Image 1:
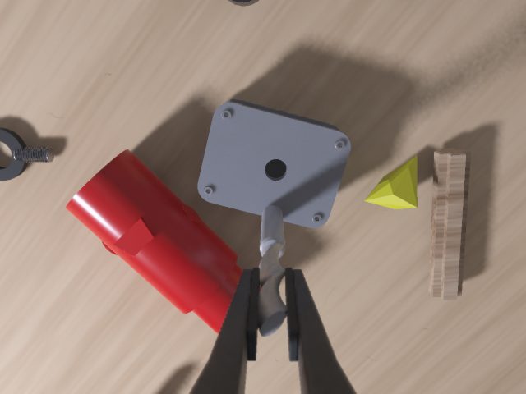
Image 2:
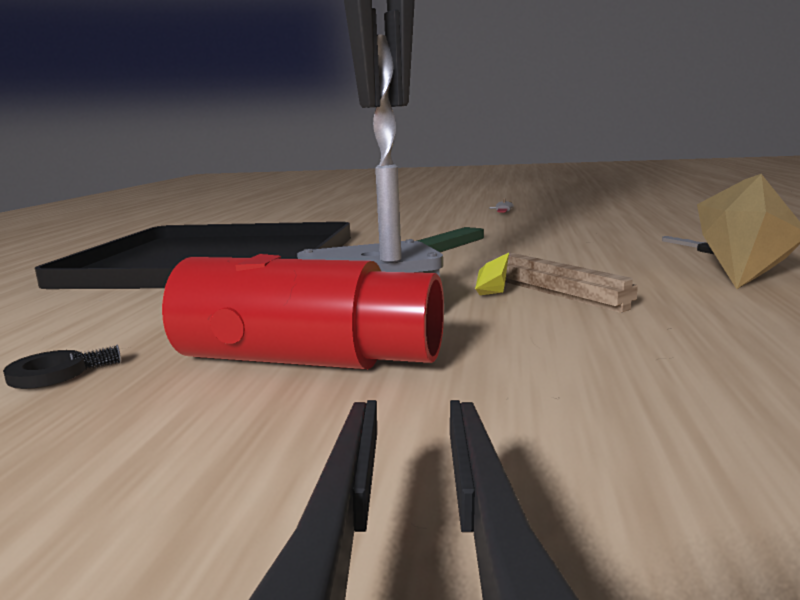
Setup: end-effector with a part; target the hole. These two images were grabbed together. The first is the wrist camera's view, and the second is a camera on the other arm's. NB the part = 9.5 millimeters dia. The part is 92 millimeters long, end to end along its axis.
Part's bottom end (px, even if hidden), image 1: (272,214)
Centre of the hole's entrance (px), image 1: (275,170)
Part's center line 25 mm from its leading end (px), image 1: (272,233)
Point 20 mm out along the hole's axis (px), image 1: (276,180)
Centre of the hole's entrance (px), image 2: (371,253)
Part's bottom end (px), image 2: (391,260)
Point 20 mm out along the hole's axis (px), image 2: (369,211)
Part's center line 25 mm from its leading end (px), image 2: (388,203)
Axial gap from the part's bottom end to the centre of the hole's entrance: 1 mm
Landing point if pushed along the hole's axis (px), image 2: (391,261)
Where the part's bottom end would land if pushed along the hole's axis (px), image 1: (272,214)
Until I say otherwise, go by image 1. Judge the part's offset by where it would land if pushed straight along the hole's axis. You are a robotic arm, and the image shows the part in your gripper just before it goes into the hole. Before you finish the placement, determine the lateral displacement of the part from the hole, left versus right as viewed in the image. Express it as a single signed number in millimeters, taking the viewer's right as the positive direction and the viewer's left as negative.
-2 mm
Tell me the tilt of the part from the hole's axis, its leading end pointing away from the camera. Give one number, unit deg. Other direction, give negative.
0
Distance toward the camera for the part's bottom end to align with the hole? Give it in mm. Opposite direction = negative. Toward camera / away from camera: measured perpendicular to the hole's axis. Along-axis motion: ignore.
21
